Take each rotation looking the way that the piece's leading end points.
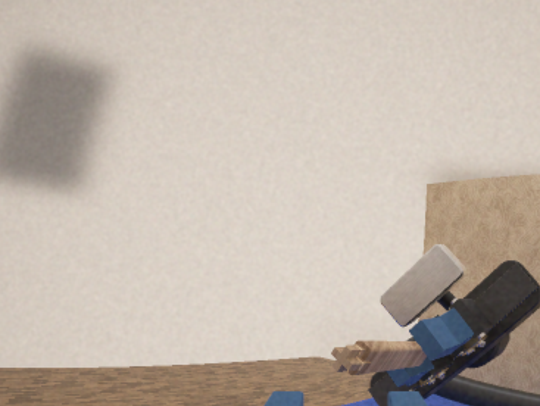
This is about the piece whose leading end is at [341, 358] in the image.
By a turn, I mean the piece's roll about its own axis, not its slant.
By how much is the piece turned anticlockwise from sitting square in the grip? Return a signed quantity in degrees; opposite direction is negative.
-16

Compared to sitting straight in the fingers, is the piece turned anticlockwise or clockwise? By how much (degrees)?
16° clockwise
